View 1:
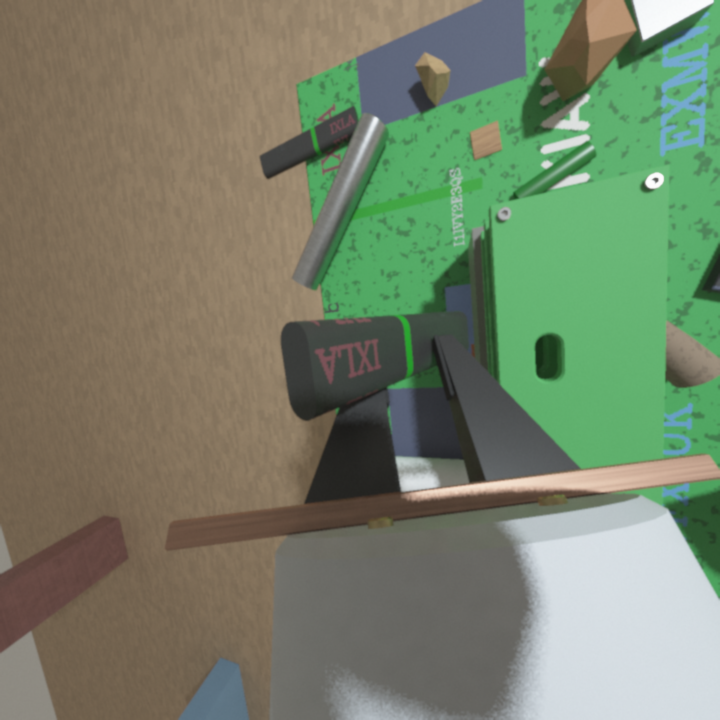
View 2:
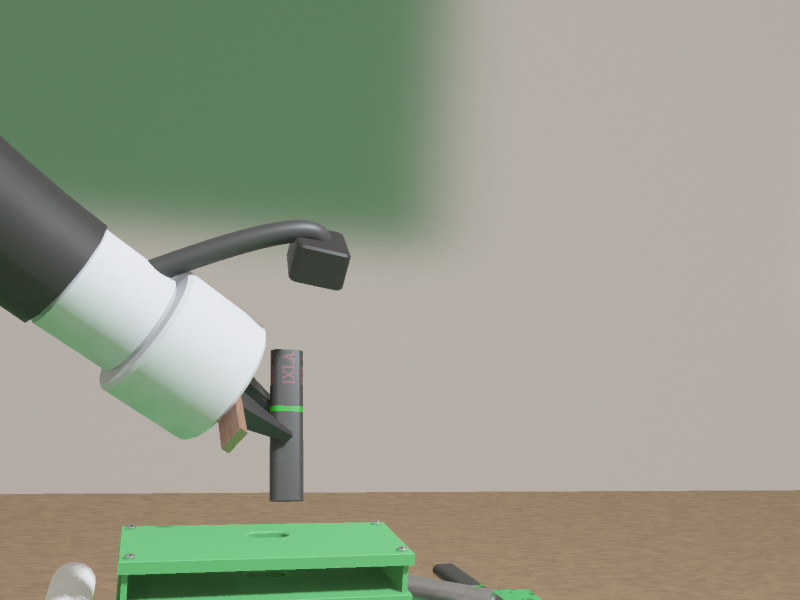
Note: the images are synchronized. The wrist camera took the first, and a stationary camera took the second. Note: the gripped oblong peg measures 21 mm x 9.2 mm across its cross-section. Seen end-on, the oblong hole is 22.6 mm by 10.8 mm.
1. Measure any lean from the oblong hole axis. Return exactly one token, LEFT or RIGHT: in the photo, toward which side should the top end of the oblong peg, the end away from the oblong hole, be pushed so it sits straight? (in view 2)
RIGHT
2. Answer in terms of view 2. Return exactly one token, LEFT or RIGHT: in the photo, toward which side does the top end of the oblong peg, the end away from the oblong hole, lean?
LEFT
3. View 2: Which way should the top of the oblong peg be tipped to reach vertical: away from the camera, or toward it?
toward
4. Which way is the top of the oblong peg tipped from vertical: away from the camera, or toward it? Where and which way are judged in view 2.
away
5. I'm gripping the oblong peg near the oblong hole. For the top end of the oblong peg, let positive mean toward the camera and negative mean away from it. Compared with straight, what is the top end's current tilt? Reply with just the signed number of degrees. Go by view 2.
-20
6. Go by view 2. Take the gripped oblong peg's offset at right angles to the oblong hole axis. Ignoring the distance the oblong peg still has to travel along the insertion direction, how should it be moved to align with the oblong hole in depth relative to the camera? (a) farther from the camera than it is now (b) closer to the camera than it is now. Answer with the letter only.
b
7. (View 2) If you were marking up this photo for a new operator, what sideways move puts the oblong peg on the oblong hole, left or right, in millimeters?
Left, 9.6 mm
